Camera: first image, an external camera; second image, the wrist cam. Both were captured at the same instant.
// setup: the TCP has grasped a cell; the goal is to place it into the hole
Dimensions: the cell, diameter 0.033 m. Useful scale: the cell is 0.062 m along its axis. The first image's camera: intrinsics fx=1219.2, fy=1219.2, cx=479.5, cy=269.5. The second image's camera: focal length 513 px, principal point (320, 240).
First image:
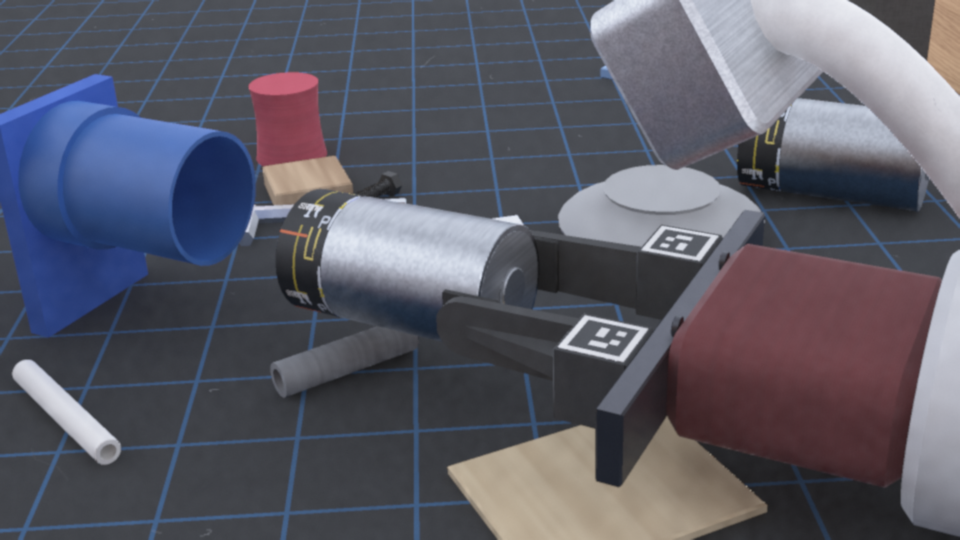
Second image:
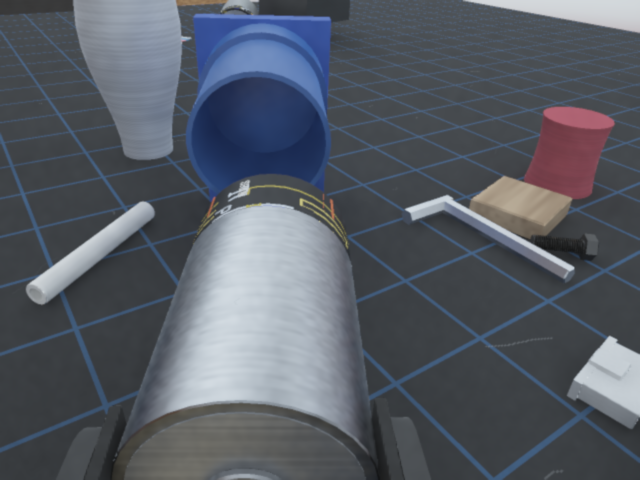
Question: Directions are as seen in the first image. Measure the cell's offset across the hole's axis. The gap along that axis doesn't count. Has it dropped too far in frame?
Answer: Yes
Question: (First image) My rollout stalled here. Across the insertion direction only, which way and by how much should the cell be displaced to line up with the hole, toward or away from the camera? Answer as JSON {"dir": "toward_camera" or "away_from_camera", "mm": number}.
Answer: {"dir": "toward_camera", "mm": 9.1}
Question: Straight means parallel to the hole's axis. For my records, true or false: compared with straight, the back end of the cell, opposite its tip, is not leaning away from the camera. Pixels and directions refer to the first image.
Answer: True
